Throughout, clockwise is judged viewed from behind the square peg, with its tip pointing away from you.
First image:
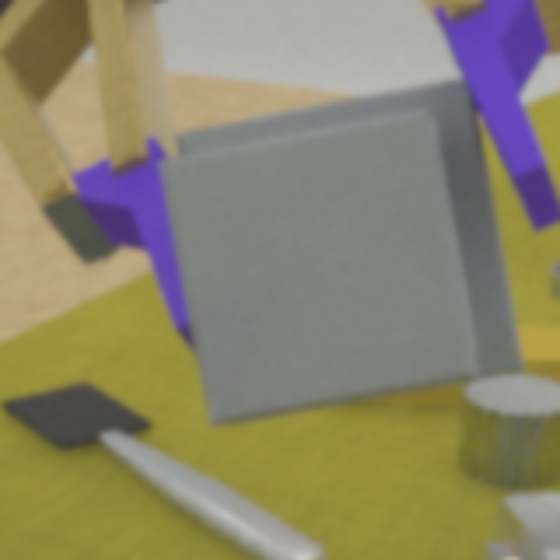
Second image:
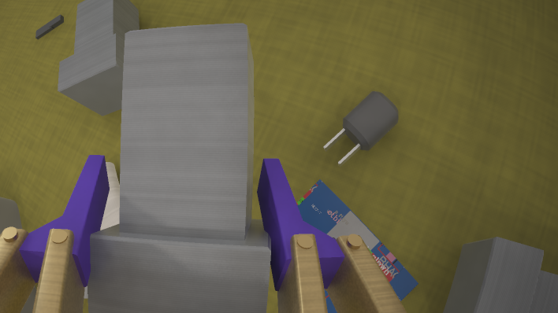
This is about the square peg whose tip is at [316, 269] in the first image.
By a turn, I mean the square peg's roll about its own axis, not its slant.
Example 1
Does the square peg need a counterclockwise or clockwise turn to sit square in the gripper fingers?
clockwise

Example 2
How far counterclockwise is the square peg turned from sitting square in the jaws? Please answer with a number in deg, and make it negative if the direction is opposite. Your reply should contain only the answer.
13
